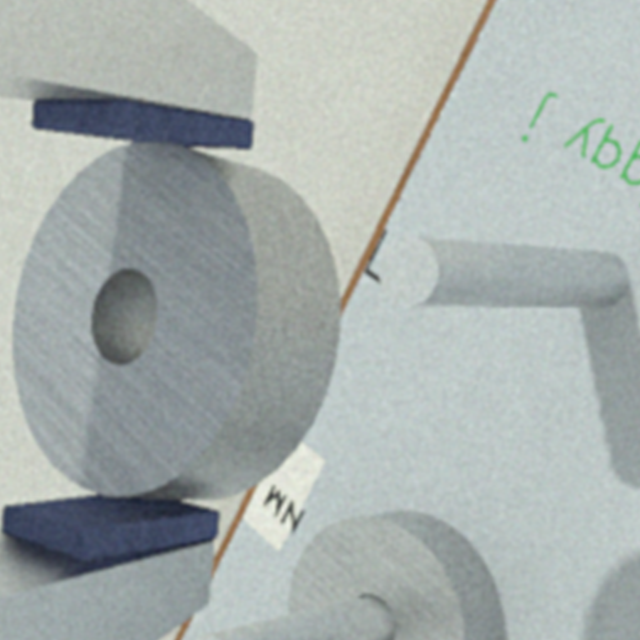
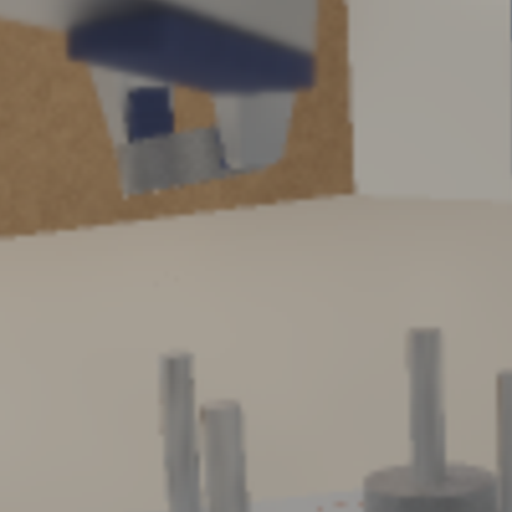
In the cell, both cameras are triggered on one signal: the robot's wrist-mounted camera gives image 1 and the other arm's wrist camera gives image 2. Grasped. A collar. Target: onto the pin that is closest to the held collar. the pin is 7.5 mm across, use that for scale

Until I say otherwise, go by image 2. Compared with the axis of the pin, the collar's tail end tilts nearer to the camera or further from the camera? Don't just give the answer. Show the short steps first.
If it were straight, the collar would be seen about 86° from end-on
It's seen about 90° from end-on
Its tail end leans 90 - 86 = 4° further from the camera, so its leading end points nearer to the camera
Answer: further
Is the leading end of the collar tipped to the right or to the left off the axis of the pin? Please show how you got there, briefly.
Leading end at (193, 183)
10 mm back along its center line: (184, 134)
If it were straight, that would be at (190, 134)
The difference has a component of 5.2 px to the left
At about 4.87 px/mm, that's 5.2 / 4.87 = 1.1 mm
Its tail end leans asin(1.1 / 10) = 6° that way, so its leading end points to the right
Answer: right
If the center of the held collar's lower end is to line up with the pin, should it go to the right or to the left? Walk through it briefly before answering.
Leading end at (193, 183), pin at (173, 354)
Gap along the axis ≈ 35.9 mm
Pushed straight on, it lands at (205, 354)
Its miss has a component of 31.2 px to the right
Scale that way ≈ 4.7 px/mm
Offset = 31.2 / 4.7 = 6.6 mm
Answer: left
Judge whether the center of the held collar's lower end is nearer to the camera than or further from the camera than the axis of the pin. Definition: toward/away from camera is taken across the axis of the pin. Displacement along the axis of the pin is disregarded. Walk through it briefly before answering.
Image 2: leading end at (193, 183), pin at (173, 354)
Image 1: leading end at (209, 331), pin at (408, 271)
Let g be the gap along the axis, d the offset away from image 2's camera, and s the offset to the right in image 2
s ≈ 6.6 mm
In image 2 it looks 34.8 mm out along the axis: 0.98 g + 0.17 d = 34.8
In image 1 it looks 6.0 mm across the axis (down is positive): -0.81 d + 0.59 s = 6.0
Solving: g = 36.0 mm, d = -2.6 mm
Answer: nearer
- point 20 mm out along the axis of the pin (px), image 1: (291, 266)
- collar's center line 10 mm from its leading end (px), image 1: (125, 316)
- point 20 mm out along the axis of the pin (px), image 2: (167, 261)
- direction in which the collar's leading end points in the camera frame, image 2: [0.18, 0.97, 0.17]
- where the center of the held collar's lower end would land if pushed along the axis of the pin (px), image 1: (436, 329)
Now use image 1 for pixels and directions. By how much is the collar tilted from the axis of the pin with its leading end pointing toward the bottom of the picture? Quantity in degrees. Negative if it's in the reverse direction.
7
